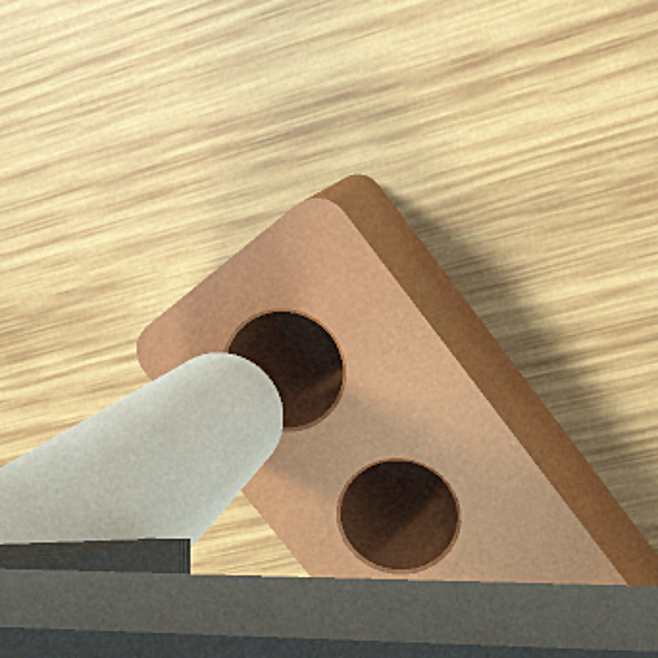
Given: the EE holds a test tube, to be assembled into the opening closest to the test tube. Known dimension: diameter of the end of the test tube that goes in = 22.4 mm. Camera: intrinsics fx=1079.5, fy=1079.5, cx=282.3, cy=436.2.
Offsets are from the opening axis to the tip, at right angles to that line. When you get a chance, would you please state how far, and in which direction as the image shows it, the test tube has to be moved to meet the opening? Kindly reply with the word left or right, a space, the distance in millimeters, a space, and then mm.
right 7.6 mm

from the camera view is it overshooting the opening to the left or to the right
to the left

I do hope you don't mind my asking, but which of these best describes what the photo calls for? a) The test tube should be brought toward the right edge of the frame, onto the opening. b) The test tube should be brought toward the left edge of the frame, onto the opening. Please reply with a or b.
a

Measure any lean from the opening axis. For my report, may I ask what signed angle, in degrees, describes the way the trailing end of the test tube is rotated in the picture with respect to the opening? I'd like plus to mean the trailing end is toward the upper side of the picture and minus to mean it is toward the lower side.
+3.9°

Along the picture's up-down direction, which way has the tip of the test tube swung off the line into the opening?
Downward

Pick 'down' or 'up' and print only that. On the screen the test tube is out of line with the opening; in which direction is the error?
down

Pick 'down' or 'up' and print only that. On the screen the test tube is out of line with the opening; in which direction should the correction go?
up
